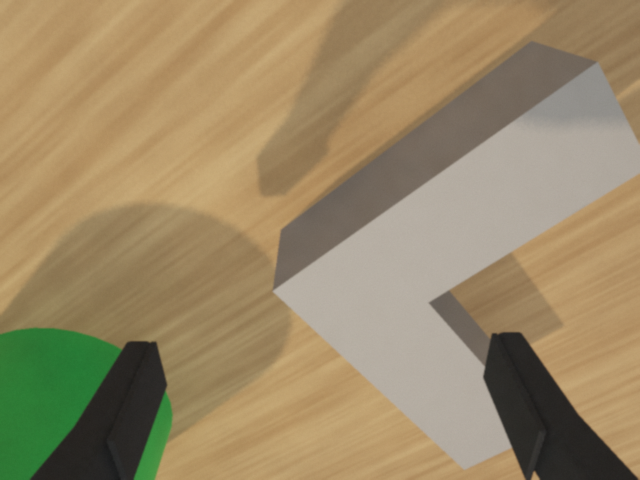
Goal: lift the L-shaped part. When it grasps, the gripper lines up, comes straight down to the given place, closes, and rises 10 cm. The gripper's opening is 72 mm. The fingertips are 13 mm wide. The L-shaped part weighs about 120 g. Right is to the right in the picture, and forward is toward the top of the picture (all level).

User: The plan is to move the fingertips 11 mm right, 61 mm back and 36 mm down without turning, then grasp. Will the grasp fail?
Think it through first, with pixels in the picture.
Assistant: Open fingertips: (250, 416) and (454, 412)
Their height above the table: 14 mm
Way in: a finger hits the L-shaped part at (475, 445).
Answer: Yes.

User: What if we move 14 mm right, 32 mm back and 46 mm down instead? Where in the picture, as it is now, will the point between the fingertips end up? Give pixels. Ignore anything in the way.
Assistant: (363, 333)

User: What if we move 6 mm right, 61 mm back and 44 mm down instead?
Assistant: (336, 396)

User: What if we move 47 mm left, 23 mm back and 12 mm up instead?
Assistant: (113, 475)

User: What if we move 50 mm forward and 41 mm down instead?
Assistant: (322, 88)

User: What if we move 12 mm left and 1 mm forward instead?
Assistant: (270, 357)
